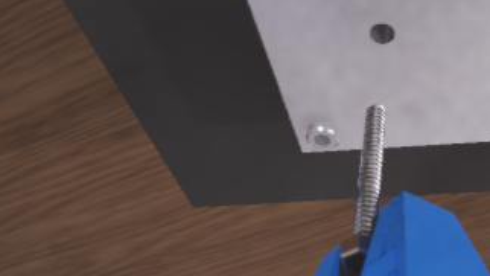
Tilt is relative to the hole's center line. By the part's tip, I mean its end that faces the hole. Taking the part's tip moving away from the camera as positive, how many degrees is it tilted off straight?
3°
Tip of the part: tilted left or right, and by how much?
Right by 2°
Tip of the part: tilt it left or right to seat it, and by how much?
Left by 2°
